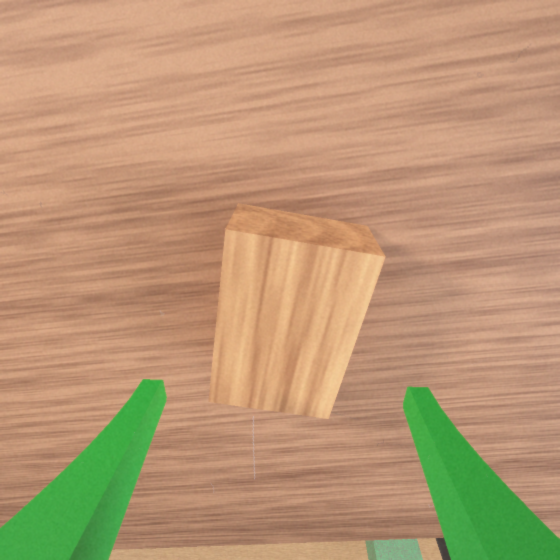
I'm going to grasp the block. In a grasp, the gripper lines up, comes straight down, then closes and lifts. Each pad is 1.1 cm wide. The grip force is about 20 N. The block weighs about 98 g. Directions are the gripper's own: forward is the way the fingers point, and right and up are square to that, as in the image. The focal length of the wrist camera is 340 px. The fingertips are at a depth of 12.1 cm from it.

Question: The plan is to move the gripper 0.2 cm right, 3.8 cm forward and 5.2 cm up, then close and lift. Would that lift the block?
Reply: No

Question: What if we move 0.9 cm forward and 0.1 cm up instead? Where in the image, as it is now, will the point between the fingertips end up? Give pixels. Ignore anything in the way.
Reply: (285, 372)

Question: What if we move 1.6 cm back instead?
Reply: (283, 432)

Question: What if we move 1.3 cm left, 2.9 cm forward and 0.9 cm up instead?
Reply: (255, 321)

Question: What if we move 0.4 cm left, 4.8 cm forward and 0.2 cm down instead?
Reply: (277, 317)

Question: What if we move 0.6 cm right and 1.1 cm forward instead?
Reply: (300, 371)

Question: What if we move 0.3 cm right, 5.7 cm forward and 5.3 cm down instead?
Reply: (289, 383)

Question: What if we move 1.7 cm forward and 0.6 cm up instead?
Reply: (285, 346)

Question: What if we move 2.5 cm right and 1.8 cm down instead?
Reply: (349, 429)
